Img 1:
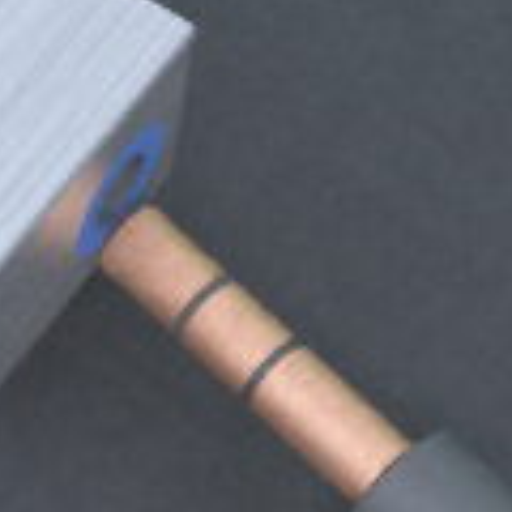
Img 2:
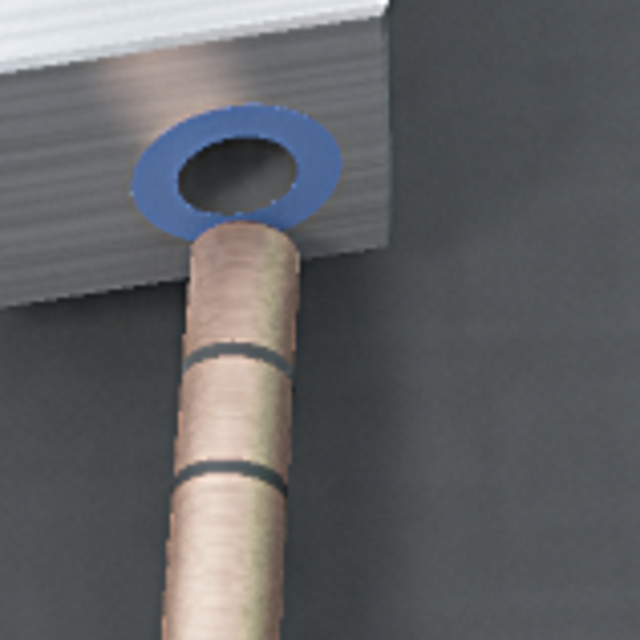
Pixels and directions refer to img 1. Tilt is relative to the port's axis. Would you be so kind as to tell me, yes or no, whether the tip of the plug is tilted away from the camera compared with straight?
Yes

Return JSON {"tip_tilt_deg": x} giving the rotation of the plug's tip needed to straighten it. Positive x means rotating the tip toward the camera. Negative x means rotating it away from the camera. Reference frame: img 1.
{"tip_tilt_deg": 6}

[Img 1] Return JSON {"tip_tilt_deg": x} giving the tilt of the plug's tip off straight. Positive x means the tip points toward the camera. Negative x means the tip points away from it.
{"tip_tilt_deg": -6}

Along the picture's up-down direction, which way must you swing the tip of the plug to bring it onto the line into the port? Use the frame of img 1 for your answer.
Downward

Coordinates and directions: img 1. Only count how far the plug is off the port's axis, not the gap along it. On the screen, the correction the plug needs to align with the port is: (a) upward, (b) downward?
(a) upward

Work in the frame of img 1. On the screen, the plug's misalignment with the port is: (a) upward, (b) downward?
(b) downward

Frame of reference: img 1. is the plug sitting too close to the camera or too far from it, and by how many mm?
too far from the camera, 4.7 mm

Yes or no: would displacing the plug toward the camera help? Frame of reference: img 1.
Yes
